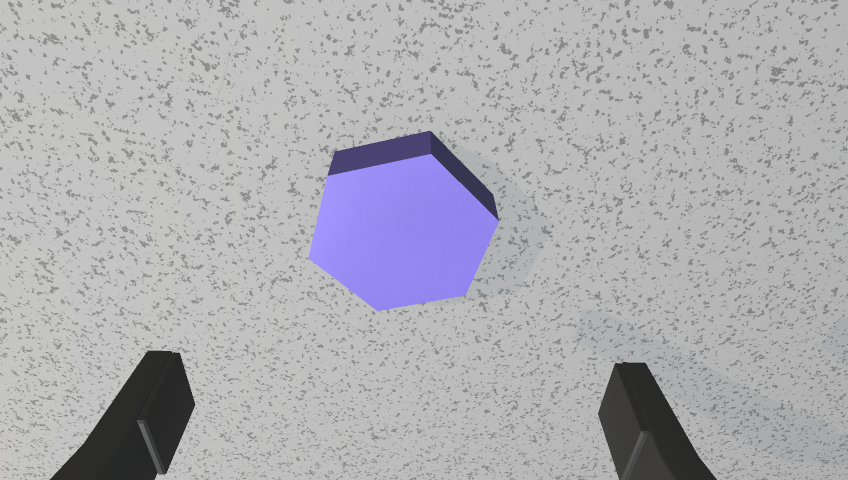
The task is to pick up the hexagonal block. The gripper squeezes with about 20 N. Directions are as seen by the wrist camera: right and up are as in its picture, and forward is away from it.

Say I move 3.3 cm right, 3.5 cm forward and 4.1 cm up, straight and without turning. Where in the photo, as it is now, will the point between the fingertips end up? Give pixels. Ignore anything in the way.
[518, 207]

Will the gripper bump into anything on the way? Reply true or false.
false
